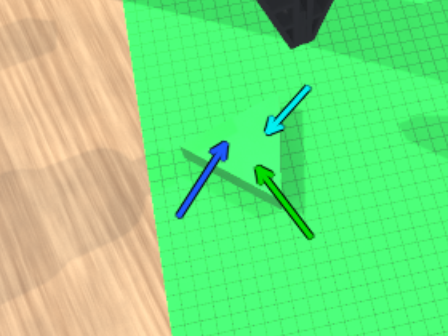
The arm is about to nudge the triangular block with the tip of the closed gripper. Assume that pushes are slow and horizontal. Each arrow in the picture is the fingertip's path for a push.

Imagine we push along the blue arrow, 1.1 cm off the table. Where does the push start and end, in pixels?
From (179, 215) to (224, 144)

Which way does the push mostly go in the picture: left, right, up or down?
up

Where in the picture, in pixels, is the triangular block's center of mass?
(247, 150)

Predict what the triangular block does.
It slides, and turns clockwise by about 35° (seen from above).
